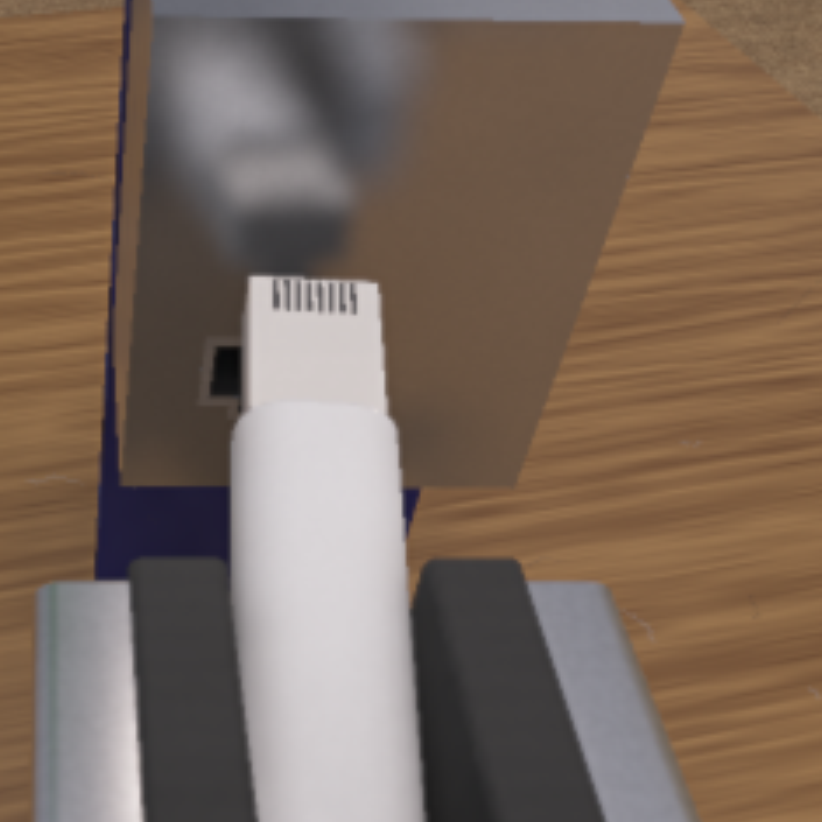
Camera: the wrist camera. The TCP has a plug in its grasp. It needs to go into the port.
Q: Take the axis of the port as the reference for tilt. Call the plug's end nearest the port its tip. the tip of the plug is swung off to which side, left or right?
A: right

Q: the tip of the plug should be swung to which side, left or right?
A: left

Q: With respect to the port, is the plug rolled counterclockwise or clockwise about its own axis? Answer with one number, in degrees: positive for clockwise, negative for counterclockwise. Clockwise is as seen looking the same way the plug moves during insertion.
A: -1

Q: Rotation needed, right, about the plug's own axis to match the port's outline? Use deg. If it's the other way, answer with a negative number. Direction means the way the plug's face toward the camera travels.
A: 1

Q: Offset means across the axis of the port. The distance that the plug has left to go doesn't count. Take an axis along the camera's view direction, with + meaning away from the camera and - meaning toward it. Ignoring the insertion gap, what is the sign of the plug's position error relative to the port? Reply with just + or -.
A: -

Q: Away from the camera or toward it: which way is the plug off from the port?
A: toward

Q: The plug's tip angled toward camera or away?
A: toward

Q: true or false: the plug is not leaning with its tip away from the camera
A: true
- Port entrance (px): (270, 372)
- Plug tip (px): (308, 300)
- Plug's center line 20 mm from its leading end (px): (314, 482)
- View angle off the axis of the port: 42°
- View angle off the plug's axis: 51°
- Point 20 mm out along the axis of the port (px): (295, 514)
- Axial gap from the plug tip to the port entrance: 5 mm
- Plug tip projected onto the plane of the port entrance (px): (301, 266)
